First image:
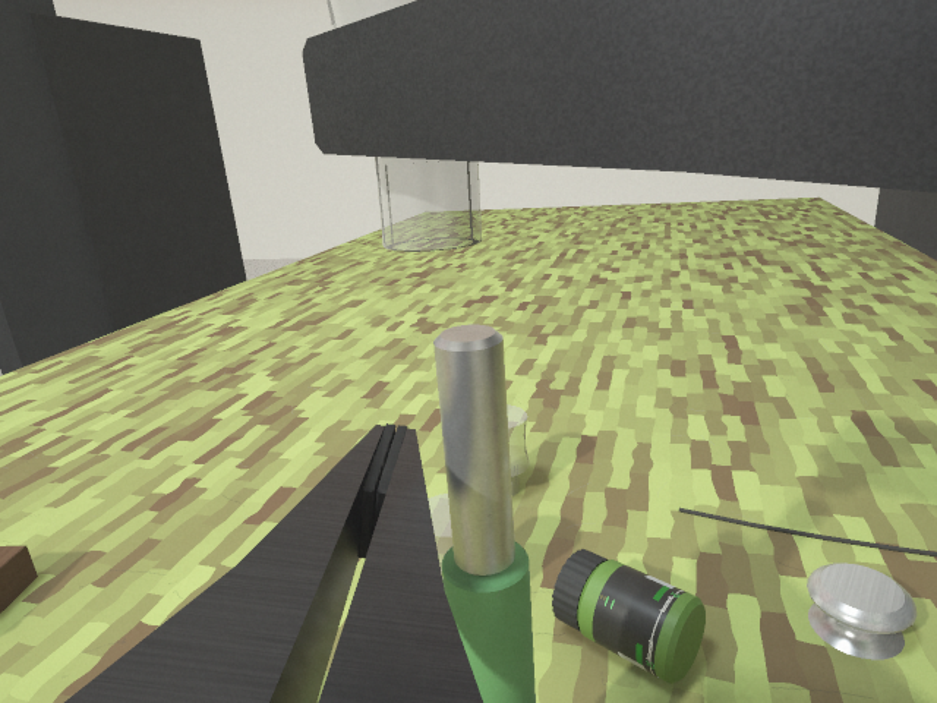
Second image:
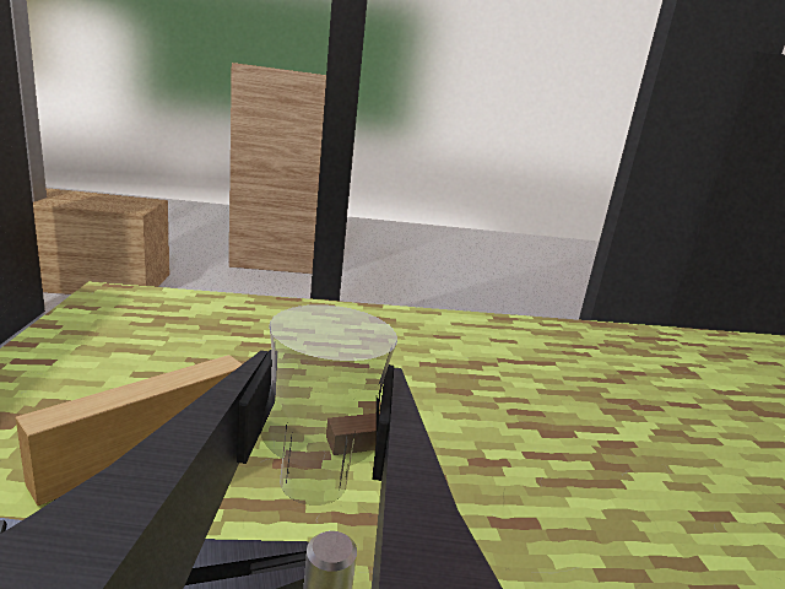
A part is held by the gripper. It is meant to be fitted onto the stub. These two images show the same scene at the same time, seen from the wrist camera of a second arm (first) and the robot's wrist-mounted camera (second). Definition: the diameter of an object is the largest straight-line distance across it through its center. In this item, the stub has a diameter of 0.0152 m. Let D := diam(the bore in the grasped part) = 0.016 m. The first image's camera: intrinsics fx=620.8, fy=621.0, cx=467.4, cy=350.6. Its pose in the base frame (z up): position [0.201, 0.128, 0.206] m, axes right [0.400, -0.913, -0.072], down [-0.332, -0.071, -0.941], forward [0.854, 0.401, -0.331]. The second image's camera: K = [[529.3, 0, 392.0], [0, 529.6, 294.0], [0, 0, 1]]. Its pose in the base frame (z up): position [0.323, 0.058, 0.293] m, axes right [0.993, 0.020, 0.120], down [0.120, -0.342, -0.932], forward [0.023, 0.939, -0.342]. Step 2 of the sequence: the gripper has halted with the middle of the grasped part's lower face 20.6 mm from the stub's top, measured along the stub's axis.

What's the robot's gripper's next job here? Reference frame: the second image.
Swing the part's upper end 2.4° left, pivoting on its bottom. Move the part 7.4 mm right and 3.1 mm toward the camera. Then slide it straight on.
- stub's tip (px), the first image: [467, 332]
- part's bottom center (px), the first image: [432, 244]
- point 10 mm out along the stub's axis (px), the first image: [464, 287]
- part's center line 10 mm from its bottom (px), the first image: [429, 192]
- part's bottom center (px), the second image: [313, 482]
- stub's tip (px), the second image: [332, 546]
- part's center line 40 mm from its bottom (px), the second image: [330, 361]
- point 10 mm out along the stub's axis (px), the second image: [335, 520]
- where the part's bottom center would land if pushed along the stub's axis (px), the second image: [308, 536]
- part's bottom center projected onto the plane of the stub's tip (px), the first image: [441, 343]

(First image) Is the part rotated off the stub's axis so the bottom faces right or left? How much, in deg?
left, 1.0°
